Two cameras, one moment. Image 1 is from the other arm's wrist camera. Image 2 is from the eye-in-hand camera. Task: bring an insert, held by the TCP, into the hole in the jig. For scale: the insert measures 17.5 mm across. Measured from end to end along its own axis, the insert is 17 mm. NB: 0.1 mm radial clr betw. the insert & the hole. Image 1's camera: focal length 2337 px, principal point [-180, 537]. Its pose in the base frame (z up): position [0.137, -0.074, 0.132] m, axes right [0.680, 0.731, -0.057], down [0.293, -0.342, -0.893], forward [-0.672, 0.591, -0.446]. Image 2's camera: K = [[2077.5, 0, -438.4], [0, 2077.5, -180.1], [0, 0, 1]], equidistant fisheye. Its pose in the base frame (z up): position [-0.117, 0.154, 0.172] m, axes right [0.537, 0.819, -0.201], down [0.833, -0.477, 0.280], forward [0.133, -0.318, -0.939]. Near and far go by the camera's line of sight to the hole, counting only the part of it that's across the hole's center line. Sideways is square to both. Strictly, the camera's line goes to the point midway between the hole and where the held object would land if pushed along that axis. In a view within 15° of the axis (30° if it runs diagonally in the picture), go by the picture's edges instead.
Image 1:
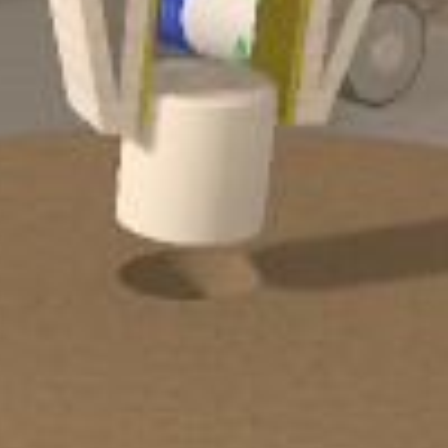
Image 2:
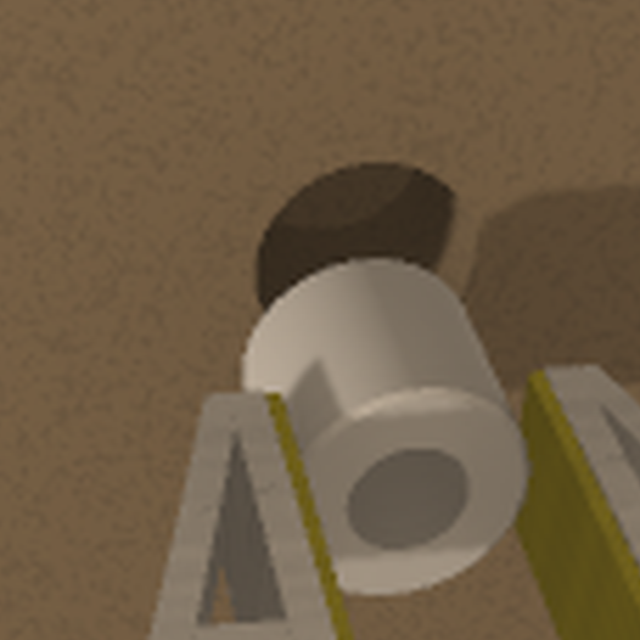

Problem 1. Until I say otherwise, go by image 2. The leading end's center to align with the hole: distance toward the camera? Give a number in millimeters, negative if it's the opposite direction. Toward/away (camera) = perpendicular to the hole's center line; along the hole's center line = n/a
3

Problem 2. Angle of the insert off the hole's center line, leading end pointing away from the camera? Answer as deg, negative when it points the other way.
-4

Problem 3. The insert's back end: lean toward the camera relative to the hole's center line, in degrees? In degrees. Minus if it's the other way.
-4

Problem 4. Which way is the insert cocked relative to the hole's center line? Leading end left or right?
Left

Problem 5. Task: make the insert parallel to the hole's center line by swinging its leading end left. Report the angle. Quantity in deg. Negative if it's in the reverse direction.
-3
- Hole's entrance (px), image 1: [190, 273]
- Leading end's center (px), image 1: [188, 219]
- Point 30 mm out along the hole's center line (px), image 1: [193, 33]
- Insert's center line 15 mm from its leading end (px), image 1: [201, 98]
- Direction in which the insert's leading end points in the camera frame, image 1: [-0.03, 0.88, 0.47]
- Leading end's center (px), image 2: [357, 360]
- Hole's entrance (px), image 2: [367, 266]
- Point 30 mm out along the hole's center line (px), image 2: [431, 486]
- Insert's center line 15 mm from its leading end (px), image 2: [401, 480]
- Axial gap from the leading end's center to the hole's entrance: 8 mm
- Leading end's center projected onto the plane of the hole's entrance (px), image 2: [342, 305]
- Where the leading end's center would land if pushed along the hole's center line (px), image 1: [187, 284]
